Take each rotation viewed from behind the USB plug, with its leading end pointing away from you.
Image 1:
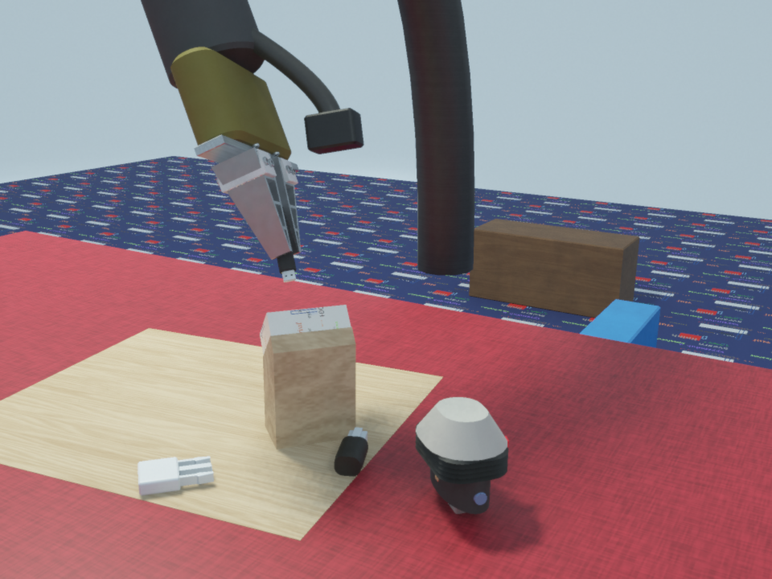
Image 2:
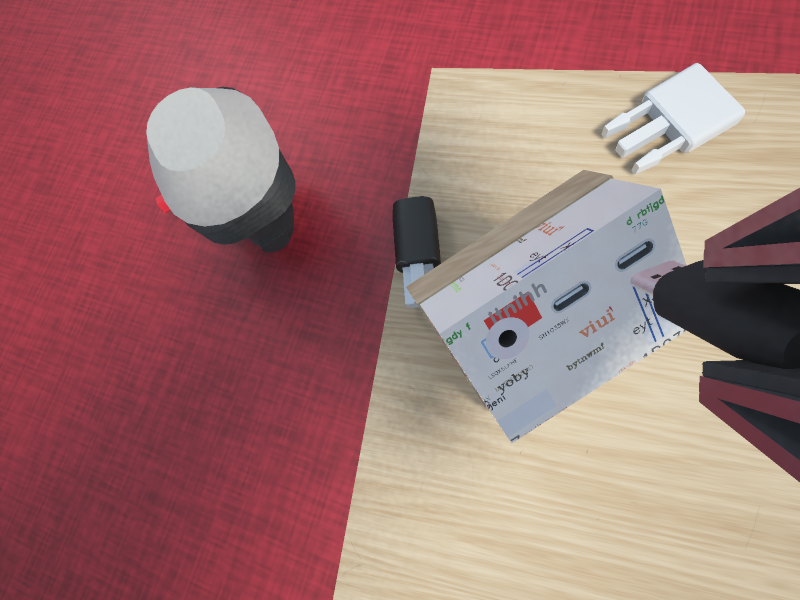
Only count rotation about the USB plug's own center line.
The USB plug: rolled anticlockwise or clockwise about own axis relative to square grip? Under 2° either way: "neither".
anticlockwise
